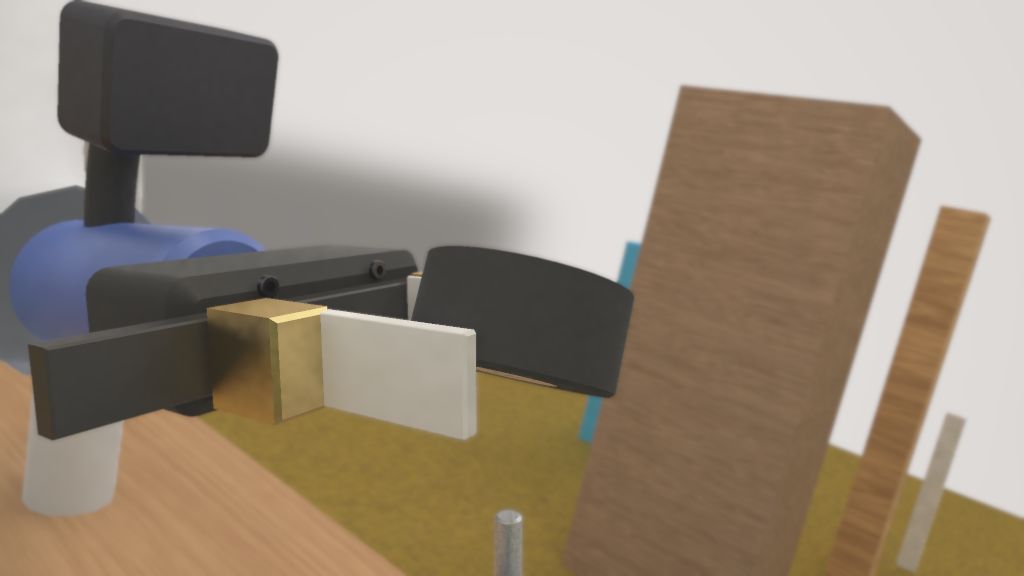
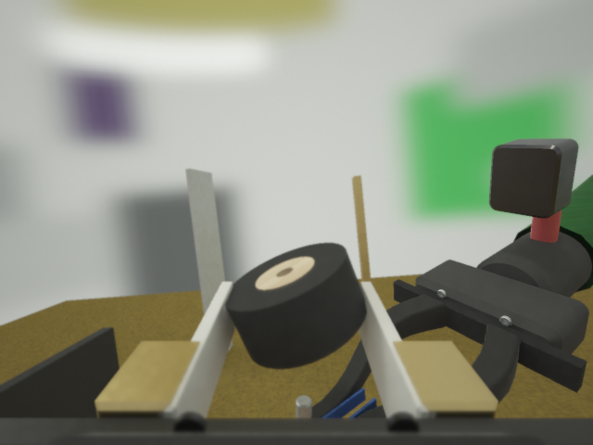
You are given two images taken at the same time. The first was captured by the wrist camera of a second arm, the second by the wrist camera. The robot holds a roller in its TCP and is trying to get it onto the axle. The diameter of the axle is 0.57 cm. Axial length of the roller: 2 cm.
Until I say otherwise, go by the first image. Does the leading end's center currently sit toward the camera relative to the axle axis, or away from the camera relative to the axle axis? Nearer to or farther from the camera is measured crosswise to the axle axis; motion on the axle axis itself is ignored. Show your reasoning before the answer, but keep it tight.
The first image: leading end at [508, 375], axle at [508, 515]
The second image: leading end at [307, 324], axle at [303, 400]
Let g be the gap along the axis, d the offset away from the first image's camera, and s the offset to the right in the first image
s ≈ 0.0 mm
In the first image it looks 26.0 mm out along the axis: 0.89 g + 0.45 d = 26.0
In the second image it looks 1.0 mm across the axis (right is positive): -0.82 d - 0.57 s = 1.0
Solving: g = 29.8 mm, d = -1.2 mm
=> Toward
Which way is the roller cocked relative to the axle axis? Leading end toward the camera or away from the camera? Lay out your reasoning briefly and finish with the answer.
If it were straight, the roller would be seen about 74° from end-on
It's seen about 92° from end-on
Its back end leans 92 - 74 = 18° away from the camera, so its leading end points toward the camera
=> Toward
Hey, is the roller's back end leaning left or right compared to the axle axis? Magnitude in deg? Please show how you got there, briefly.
Leading end at [508, 375]
10 mm back along its center line: [519, 325]
If it were straight, that would be at [508, 325]
The difference has a component of 11.2 px right
At about 5.11 px/mm, that's 11.2 / 5.11 = 2.2 mm
Its back end leans asin(2.2 / 10) = 13° that way, so its leading end points left
=> Right, 13 degrees
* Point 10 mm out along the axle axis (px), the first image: [508, 468]
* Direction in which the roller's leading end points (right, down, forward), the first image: [-0.22, 0.96, -0.15]
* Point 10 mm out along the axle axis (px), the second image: [303, 376]
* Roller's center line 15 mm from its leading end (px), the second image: [290, 285]
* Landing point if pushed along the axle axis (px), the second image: [306, 398]
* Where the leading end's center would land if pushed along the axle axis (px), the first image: [508, 518]
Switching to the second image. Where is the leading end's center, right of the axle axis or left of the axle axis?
Right
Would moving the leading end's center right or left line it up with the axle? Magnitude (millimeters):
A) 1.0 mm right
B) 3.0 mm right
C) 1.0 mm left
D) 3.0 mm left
C
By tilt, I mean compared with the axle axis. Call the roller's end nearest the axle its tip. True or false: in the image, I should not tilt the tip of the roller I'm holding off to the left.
False
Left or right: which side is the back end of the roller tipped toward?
Left
